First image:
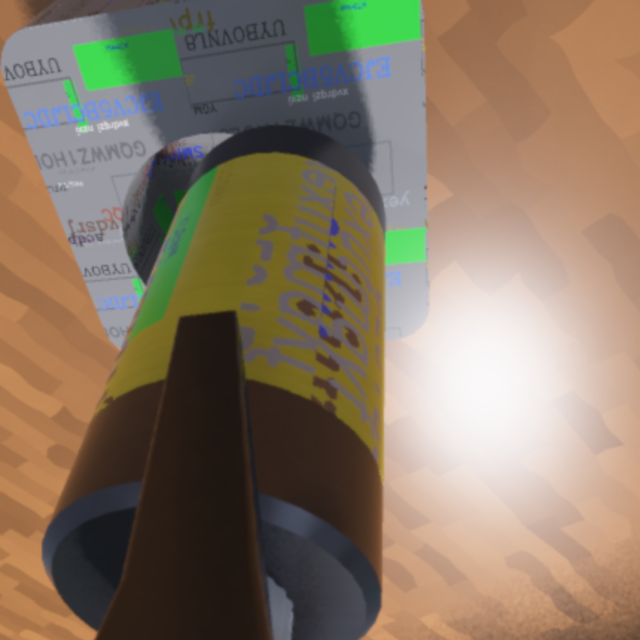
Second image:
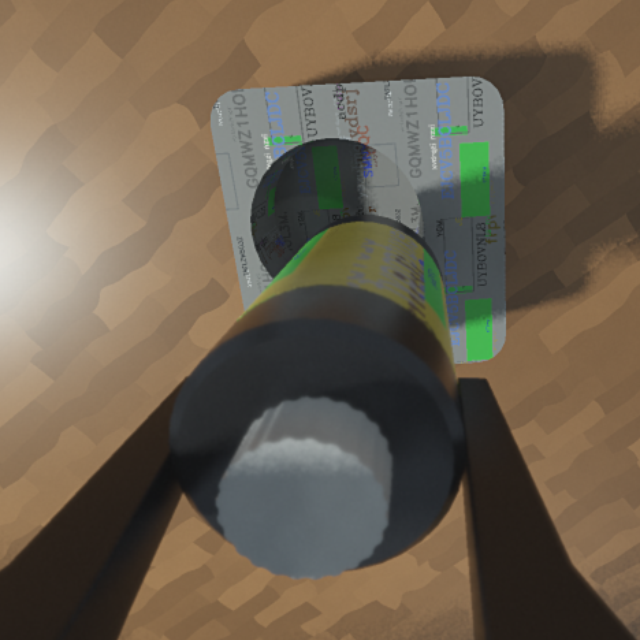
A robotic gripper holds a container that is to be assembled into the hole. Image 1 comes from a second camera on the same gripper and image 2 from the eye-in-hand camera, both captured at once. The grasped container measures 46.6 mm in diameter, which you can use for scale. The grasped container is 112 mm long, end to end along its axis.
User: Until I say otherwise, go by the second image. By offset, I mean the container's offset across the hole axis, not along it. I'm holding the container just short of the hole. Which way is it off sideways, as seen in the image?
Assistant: Right.

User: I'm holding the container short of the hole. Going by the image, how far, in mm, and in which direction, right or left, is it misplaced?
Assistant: 9.8 mm, right

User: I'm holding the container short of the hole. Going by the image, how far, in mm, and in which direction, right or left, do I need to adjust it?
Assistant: 9.8 mm, left

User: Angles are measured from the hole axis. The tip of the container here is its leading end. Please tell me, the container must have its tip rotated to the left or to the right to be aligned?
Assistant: To the left.

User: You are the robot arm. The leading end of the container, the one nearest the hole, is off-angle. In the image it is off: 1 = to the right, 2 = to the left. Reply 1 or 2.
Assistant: 1

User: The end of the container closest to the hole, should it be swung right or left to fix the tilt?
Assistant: It should be swung left.

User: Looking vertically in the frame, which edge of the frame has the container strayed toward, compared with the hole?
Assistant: The bottom edge

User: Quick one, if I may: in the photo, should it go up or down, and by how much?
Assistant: Up, 16.9 mm

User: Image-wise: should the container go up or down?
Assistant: Up
